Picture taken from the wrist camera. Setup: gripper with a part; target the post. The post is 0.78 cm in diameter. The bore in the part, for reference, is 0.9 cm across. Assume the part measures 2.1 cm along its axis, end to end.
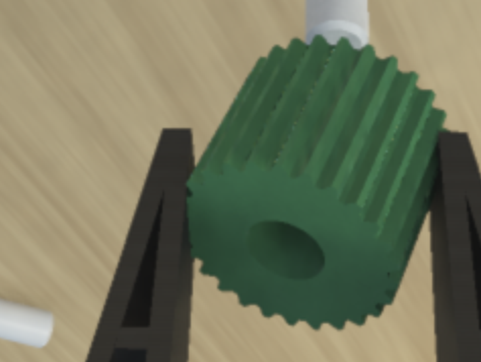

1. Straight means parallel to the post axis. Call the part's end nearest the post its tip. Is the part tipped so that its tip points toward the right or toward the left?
Its tip points toward the right.
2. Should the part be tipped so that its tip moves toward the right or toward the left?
Its tip should move toward the left.
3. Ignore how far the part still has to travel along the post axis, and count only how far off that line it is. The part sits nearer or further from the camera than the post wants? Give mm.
Further, 0.6 mm.
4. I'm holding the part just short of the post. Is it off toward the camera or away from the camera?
It's off away from the camera.
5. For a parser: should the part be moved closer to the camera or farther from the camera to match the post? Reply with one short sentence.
It should be moved closer to the camera.
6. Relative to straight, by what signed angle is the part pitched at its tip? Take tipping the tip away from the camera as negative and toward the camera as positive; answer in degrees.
-8°
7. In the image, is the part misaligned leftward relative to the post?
No
